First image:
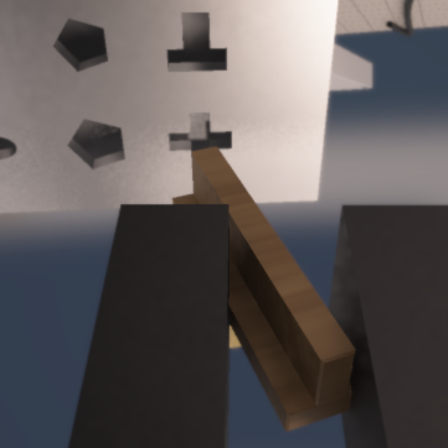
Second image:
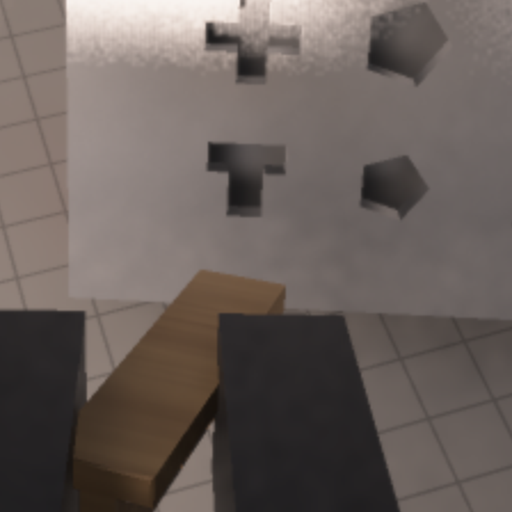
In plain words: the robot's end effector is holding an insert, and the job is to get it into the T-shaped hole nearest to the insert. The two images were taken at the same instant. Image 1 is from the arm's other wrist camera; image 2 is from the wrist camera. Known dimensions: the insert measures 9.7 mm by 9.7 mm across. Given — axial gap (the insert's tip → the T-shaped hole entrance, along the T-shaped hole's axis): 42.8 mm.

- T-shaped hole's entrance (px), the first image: [196, 42]
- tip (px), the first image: [204, 178]
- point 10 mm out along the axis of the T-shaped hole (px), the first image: [197, 67]
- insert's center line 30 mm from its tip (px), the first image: [297, 328]
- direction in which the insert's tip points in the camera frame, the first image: [-0.37, -0.63, 0.68]
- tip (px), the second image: [241, 315]
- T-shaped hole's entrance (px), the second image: [245, 180]
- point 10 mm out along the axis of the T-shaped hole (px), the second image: [244, 207]
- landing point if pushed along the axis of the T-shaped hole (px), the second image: [245, 176]
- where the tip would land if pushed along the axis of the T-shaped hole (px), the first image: [196, 46]
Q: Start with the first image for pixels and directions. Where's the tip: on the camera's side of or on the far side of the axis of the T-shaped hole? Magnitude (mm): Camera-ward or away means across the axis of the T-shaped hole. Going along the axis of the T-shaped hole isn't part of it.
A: far side, 0.7 mm
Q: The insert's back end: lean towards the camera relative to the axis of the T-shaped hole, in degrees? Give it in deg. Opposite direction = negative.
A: 0
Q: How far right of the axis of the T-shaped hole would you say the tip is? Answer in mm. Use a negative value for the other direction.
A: 0.0
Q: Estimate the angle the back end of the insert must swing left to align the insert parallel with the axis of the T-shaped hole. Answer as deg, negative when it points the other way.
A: 17
